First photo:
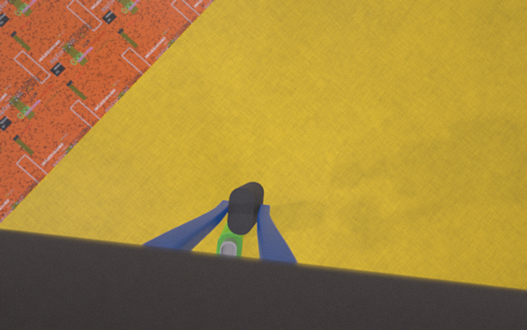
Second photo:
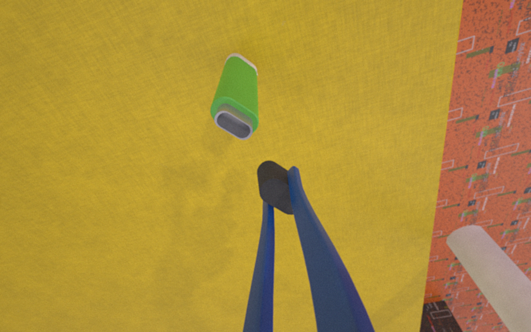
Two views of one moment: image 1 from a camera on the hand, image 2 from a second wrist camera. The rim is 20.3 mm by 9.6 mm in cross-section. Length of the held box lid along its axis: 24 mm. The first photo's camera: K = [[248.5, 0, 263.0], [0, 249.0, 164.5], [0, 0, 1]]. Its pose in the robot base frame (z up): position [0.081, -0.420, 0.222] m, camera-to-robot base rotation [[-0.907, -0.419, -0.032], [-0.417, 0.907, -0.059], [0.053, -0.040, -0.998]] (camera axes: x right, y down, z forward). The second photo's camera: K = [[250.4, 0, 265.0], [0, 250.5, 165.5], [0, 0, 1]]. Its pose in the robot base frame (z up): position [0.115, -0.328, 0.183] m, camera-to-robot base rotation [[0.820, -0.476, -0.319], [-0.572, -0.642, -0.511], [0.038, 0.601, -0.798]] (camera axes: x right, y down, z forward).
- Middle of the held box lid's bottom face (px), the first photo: (252, 201)
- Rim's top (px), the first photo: (227, 258)
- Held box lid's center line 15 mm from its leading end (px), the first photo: (245, 207)
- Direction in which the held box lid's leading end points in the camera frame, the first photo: [0.20, -0.06, 0.98]
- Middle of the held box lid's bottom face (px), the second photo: (276, 176)
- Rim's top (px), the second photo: (233, 125)
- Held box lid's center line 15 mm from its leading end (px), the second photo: (280, 188)
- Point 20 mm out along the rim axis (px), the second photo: (230, 147)
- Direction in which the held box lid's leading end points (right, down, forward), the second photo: [-0.08, -0.37, 0.93]
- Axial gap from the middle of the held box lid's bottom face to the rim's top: 3.8 mm
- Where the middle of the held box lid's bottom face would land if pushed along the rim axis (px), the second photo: (276, 172)
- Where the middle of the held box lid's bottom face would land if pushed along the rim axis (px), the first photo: (252, 200)
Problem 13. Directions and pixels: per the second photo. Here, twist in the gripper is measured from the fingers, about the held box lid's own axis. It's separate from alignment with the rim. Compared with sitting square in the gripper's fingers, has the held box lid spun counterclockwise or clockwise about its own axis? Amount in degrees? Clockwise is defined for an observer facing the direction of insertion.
0.3° counterclockwise
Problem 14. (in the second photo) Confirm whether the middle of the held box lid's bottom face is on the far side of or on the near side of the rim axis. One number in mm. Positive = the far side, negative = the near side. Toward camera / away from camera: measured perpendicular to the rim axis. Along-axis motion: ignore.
+29.8
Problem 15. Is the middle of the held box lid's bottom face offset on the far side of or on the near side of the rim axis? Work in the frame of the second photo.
Far side
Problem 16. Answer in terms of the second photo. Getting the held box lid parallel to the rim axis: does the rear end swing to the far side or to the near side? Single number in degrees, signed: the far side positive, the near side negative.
+15.4
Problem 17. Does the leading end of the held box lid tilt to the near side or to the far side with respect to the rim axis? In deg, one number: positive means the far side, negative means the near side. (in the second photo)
+15.4
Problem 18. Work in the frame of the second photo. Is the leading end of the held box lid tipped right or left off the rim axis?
Left
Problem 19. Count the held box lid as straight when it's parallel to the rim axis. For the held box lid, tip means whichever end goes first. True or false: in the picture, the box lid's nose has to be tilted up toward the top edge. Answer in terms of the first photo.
False
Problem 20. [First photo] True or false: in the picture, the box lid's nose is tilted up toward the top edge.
True
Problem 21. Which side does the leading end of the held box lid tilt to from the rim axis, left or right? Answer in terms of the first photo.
Right
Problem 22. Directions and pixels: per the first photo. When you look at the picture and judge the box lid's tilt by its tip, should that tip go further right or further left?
The tip should go further left.
